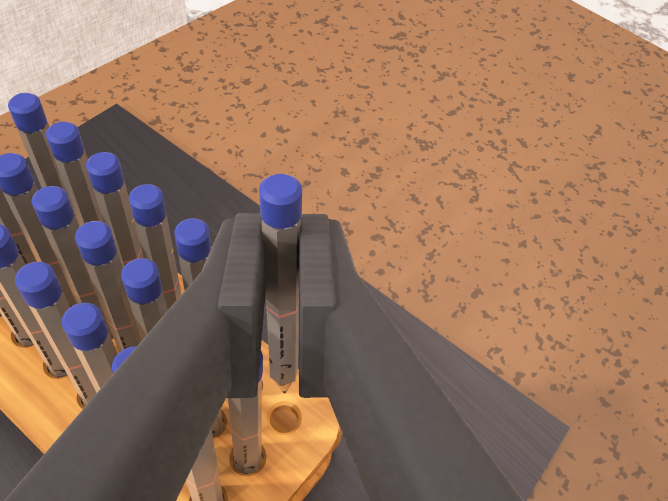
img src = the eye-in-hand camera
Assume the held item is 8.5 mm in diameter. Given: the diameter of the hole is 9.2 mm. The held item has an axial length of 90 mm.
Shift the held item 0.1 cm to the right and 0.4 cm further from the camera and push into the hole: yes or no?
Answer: No. That move goes the wrong way. Swing the held item's rear end 2 degrees to the right and 3 degrees nearer to the camera, pivoting on its bottom. Move the held item 0.1 cm to the right and 0.4 cm nearer to the camera. Then slide it straight in.

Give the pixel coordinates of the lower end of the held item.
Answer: [284, 392]

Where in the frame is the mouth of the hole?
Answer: [284, 417]

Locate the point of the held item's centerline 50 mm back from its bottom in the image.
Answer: [282, 300]

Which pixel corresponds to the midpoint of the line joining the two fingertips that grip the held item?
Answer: [282, 255]

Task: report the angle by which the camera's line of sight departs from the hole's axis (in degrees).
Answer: 21 degrees

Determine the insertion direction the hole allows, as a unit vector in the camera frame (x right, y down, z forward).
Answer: [-0.09, 0.58, 0.81]

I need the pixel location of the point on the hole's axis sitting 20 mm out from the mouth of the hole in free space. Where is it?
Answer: [286, 392]

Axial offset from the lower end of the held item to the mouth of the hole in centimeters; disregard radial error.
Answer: 1.2 cm

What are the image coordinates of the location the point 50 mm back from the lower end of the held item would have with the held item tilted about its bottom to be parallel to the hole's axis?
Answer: [290, 309]

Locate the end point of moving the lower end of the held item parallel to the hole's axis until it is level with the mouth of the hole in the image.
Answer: [283, 406]
